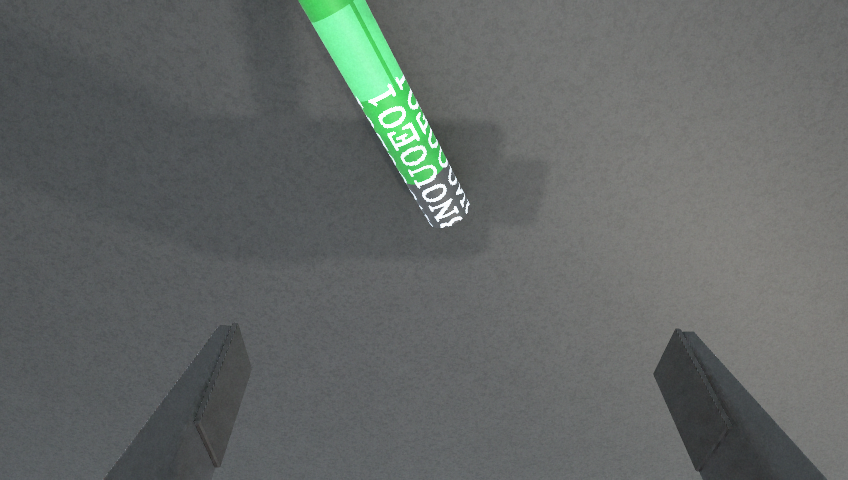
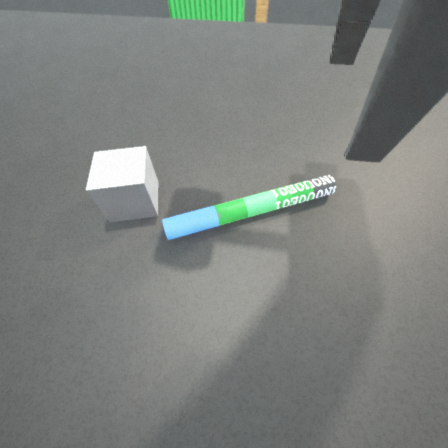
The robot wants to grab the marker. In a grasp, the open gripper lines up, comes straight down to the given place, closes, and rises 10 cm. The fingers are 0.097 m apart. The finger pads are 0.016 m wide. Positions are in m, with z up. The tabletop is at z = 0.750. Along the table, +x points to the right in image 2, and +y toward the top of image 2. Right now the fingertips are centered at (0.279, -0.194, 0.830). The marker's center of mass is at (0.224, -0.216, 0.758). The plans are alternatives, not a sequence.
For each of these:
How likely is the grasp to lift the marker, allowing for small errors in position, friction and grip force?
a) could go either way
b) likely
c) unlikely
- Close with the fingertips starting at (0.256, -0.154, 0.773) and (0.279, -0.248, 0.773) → c
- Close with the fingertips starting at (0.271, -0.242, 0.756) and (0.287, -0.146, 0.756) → b
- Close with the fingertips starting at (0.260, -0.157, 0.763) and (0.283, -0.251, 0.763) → a
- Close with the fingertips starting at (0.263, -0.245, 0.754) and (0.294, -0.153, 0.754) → b
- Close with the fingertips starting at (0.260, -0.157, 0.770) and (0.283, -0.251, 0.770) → c
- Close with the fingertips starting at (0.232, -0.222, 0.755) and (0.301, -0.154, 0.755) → c
